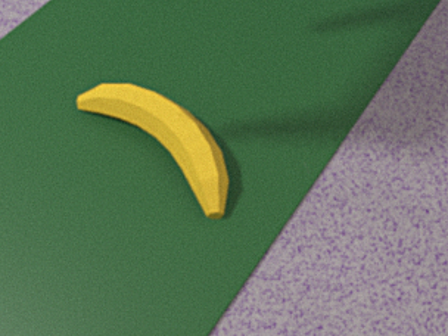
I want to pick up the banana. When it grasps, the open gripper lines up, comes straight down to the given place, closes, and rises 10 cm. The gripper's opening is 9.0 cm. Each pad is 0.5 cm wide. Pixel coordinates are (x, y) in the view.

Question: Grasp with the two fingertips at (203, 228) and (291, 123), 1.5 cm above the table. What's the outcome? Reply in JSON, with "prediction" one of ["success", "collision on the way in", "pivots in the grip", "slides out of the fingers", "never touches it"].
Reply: {"prediction": "never touches it"}
